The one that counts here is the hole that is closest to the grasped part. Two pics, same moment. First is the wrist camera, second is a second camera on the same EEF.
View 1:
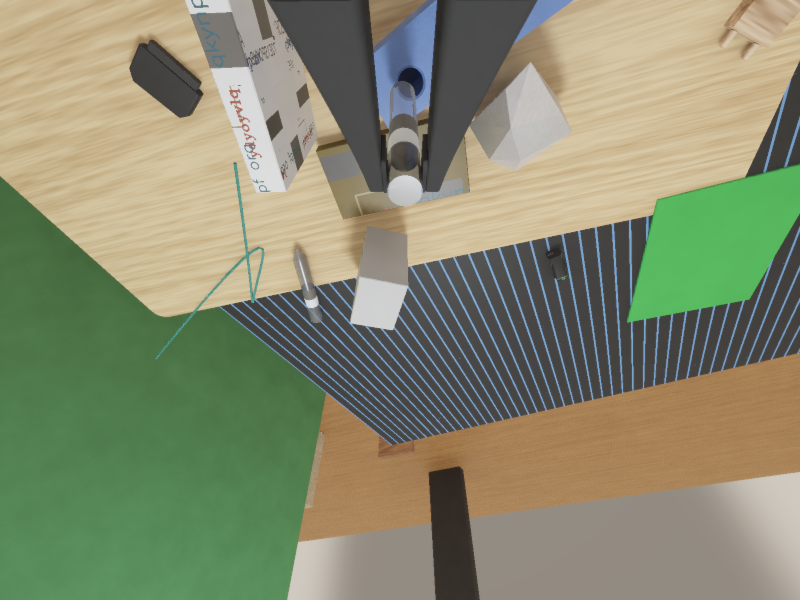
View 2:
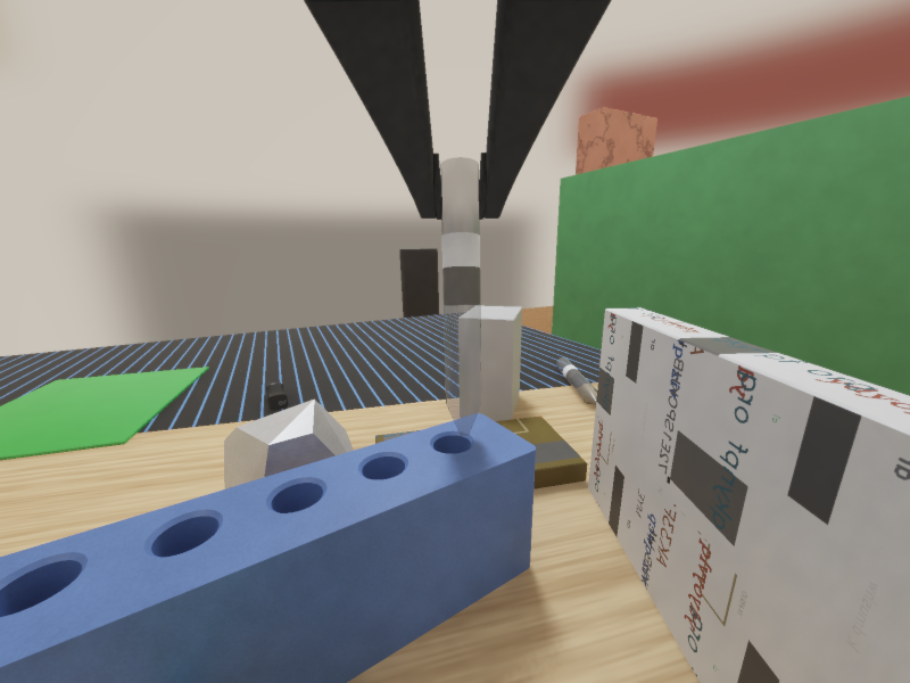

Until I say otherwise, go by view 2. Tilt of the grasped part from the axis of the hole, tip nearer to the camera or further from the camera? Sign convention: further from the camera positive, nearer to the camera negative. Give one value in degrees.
-10

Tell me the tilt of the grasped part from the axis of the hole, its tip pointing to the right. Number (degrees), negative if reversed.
0

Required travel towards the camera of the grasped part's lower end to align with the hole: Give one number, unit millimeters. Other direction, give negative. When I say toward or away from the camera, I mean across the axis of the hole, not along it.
0.6
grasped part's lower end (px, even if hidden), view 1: (402, 85)
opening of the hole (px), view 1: (410, 83)
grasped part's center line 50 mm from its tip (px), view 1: (403, 128)
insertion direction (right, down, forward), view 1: [-0.01, -0.70, 0.72]
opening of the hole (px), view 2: (452, 441)
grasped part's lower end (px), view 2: (464, 434)
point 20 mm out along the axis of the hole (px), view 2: (451, 394)
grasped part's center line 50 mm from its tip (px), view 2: (462, 306)
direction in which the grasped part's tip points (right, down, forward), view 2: [0.02, 0.99, 0.10]
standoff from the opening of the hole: 2.6 mm
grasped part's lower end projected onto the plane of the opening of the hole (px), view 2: (464, 440)
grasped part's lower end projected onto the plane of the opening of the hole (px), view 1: (402, 85)
